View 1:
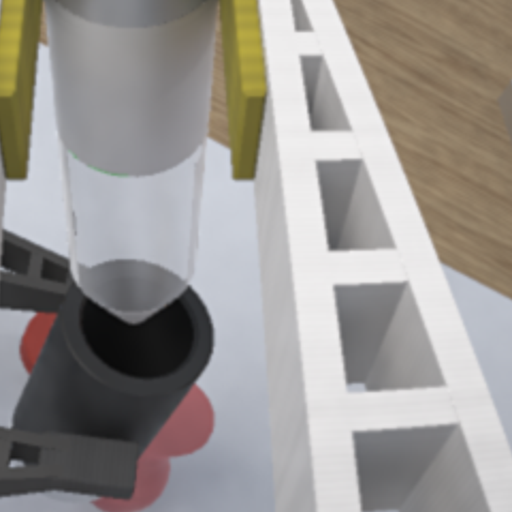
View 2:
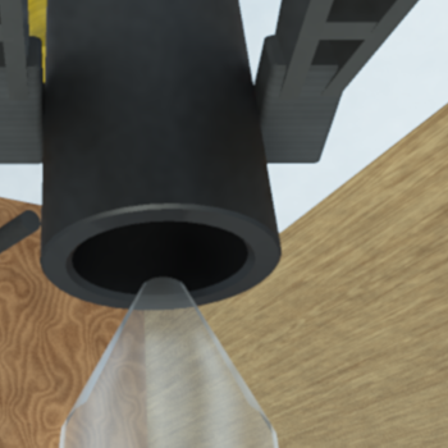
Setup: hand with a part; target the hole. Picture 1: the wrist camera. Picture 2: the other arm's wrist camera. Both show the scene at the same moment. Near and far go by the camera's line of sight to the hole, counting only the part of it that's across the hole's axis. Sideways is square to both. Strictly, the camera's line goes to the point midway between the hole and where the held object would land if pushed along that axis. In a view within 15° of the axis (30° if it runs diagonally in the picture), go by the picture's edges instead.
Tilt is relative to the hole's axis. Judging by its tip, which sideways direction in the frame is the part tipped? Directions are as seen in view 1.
Right
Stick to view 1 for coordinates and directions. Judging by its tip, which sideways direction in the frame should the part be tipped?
Left
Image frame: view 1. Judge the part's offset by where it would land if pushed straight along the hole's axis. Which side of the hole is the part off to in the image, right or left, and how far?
Left, 2.3 mm
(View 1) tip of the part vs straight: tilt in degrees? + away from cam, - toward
+9°
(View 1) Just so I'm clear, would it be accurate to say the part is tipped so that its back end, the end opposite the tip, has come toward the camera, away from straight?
Yes
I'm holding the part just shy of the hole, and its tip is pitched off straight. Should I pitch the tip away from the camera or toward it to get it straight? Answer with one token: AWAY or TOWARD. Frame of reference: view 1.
TOWARD
